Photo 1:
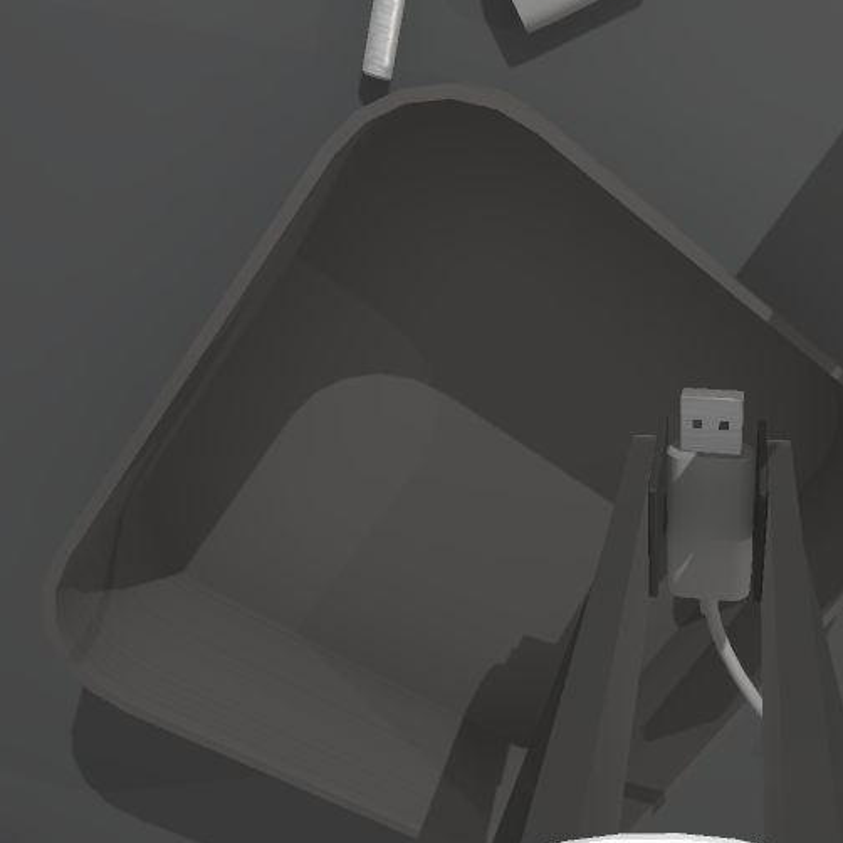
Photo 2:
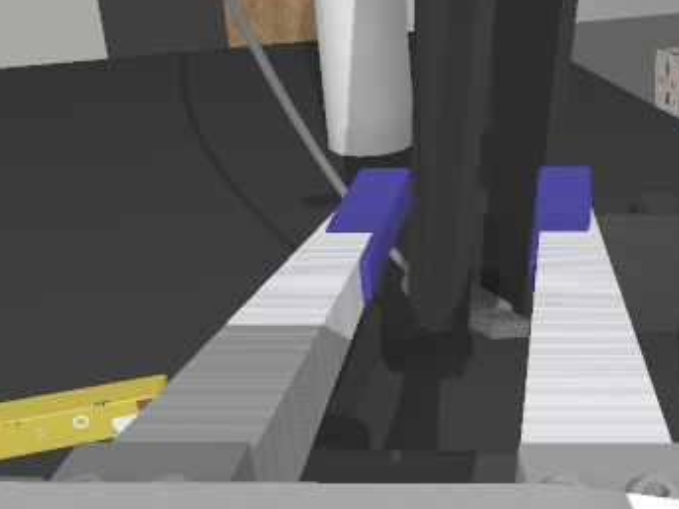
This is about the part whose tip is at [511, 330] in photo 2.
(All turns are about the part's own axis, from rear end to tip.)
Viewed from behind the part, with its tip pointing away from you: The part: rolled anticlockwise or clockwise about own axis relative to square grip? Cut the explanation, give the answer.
Anticlockwise
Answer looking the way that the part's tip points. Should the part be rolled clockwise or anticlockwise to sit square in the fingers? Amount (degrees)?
5° clockwise
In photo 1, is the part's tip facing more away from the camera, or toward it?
Toward
